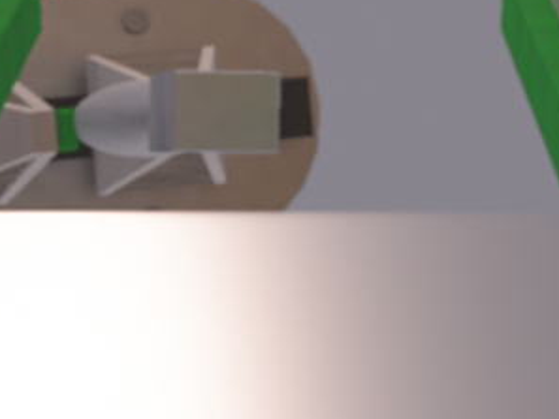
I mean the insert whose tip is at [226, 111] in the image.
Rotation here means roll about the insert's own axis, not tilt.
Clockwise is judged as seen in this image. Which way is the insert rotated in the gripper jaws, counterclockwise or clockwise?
clockwise

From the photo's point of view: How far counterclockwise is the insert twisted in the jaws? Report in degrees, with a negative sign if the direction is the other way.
-6
